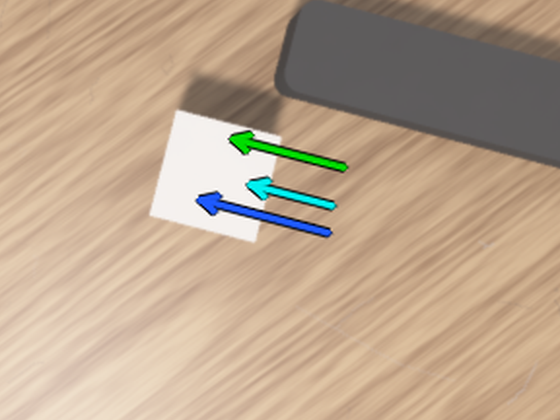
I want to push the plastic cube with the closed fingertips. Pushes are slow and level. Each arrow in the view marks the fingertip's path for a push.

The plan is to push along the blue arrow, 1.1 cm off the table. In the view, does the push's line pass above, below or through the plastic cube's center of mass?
Below it

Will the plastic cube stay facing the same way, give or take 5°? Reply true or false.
false
